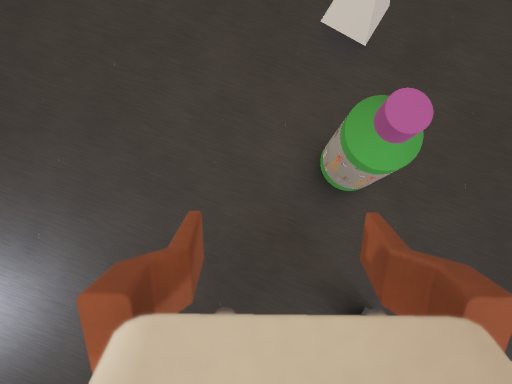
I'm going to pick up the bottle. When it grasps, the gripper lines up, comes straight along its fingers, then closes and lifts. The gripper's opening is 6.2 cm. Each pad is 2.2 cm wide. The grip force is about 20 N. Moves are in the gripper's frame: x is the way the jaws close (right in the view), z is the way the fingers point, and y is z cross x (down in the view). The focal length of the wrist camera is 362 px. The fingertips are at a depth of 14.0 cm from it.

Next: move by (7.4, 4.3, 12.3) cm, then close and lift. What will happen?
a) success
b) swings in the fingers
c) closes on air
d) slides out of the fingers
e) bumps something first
c

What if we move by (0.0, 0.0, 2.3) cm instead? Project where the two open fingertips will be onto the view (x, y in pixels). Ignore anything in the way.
(210, 211) and (349, 212)

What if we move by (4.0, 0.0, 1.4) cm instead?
(302, 220) and (449, 221)

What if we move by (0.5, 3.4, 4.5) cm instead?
(226, 251) and (342, 252)

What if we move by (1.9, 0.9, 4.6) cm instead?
(252, 207) and (373, 208)

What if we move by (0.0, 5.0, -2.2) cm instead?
(200, 380) and (363, 381)

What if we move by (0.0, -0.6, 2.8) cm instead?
(211, 194) and (347, 195)

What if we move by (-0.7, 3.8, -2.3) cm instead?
(178, 357) and (347, 359)
